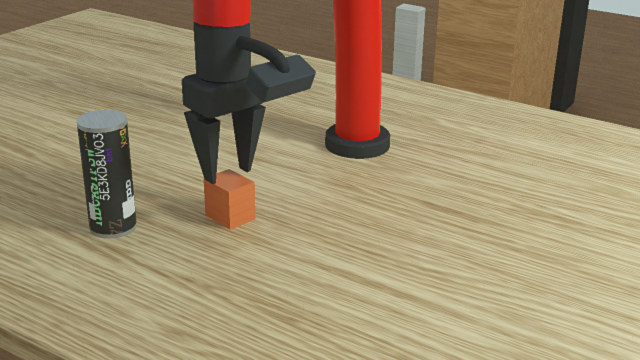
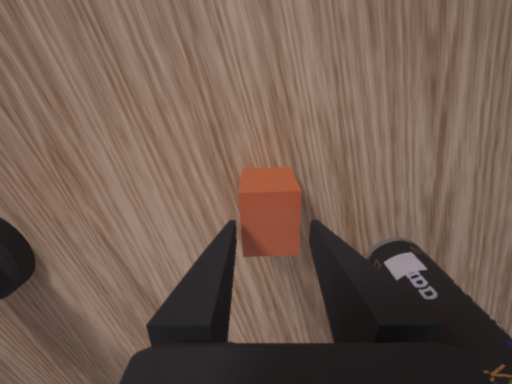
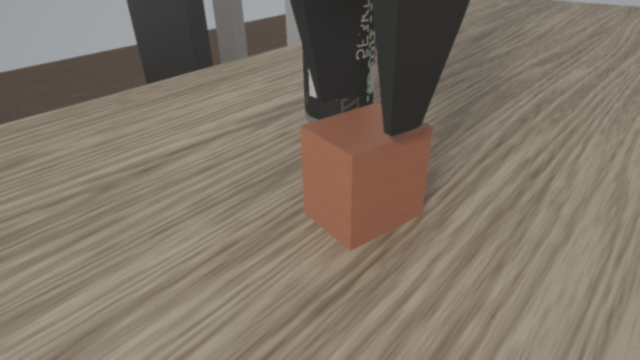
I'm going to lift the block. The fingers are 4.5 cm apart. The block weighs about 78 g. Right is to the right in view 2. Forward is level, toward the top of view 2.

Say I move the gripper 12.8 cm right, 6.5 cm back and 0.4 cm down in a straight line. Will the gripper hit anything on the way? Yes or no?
Yes
